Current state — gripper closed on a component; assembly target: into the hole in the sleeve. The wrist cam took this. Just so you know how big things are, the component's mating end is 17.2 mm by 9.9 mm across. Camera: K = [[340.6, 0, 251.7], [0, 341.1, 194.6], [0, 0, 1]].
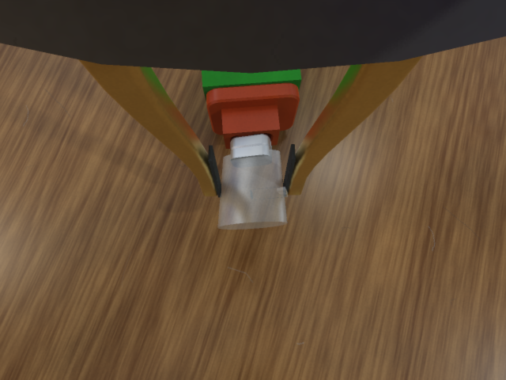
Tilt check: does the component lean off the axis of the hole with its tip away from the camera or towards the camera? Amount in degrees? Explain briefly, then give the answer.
Tip at (251, 141)
30 mm back along its center line: (251, 206)
If it were straight, that would be at (257, 209)
The difference has a component of 1.9 px towards the camera
At about 0.51 px/mm, that's 1.9 / 0.51 = 3.7 mm
Its back end leans asin(3.7 / 30) = 7° that way, so its tip points away from the camera
Answer: Away, 7°
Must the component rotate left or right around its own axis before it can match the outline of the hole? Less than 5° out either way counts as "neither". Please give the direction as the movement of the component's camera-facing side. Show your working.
Across its tip, its midline runs from (232, 143) to (269, 139)
Matched to the hole, that would run from (232, 141) to (269, 141)
So it's rolled about 13° left
Answer: Right
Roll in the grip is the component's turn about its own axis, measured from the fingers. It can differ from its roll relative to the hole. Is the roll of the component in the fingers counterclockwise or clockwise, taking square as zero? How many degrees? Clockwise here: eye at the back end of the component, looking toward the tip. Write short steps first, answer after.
Across its tip, its midline runs from (232, 143) to (269, 139)
Square in the fingers, that would run from (232, 141) to (269, 141)
So it's rolled about 13° counterclockwise
Answer: Counterclockwise, 13°
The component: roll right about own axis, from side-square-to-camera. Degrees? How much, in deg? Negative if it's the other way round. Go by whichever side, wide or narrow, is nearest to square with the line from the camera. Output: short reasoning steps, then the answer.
Across its tip, its midline runs from (232, 143) to (269, 139)
Square to the camera, that would run from (232, 141) to (269, 141)
So it's rolled about 13° left
Answer: -13
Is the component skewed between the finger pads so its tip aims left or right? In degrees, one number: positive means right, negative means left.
0
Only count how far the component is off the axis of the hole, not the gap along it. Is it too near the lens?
Yes
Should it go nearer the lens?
No
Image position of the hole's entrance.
(251, 139)
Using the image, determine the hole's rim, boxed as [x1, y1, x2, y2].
[231, 133, 271, 145]
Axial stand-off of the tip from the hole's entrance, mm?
2.5 mm
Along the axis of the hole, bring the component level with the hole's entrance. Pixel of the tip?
(250, 136)
